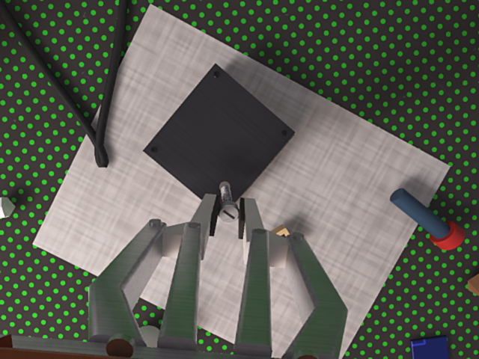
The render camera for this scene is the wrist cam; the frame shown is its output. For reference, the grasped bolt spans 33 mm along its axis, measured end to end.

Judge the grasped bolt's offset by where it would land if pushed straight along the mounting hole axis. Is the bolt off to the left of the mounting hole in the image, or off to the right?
It's off to the right.

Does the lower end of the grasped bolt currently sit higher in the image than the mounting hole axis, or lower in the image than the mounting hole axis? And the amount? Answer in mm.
0.5 mm lower

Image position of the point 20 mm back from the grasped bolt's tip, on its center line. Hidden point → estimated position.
(227, 203)

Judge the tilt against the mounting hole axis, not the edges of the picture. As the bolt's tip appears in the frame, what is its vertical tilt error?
Tip tilted up

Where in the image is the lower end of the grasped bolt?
(225, 189)

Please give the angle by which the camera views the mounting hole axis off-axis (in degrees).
6

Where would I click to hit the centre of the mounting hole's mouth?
(224, 186)

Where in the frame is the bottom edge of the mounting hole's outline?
(224, 192)

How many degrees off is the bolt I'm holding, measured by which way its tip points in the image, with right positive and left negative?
-5°

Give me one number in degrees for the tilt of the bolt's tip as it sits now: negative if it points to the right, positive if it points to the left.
+5°

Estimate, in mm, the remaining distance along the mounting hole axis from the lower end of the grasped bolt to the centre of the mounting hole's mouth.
Can't tell exactly when looking along the axis: about 0 to 16 mm. A look from the side would help.

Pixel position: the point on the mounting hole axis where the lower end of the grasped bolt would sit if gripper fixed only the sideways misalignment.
(223, 188)

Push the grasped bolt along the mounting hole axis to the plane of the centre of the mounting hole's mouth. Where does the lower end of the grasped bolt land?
(226, 187)

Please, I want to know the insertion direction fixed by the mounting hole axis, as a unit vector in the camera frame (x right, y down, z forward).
[-0.01, -0.06, 1.00]

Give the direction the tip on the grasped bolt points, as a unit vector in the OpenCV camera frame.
[-0.10, -0.38, 0.92]

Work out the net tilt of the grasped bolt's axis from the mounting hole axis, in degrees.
20
